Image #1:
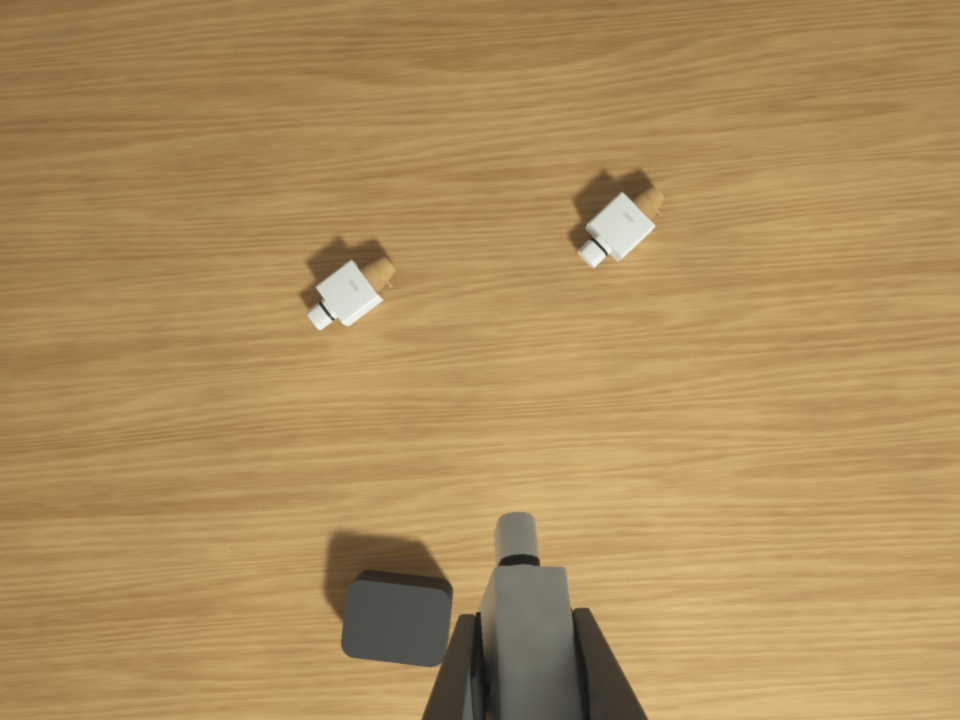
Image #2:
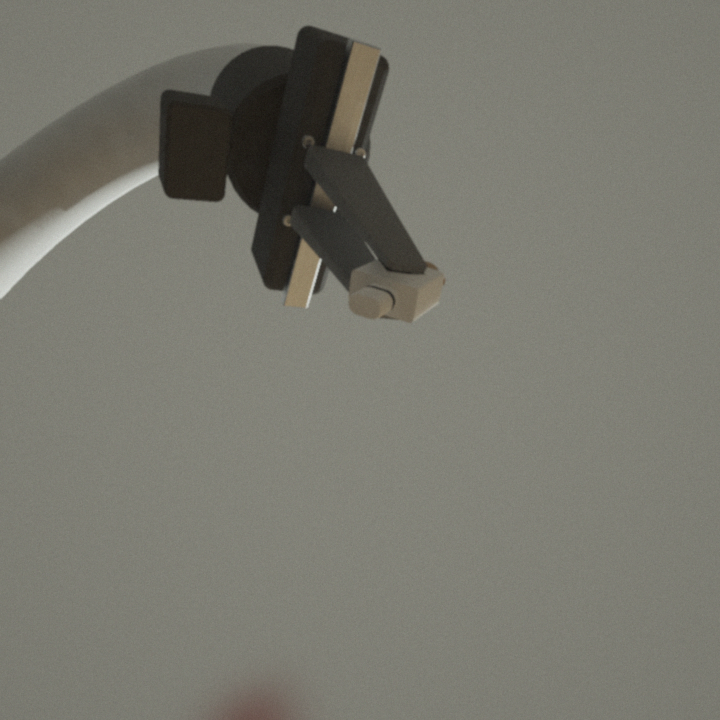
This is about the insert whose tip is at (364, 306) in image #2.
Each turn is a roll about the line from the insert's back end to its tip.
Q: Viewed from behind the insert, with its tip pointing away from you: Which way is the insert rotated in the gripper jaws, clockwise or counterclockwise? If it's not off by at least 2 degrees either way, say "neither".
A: Clockwise
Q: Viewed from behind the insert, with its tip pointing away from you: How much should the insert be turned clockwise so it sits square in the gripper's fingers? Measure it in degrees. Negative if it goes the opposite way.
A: -11
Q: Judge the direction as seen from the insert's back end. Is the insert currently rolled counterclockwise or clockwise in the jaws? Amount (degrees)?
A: 11 degrees clockwise
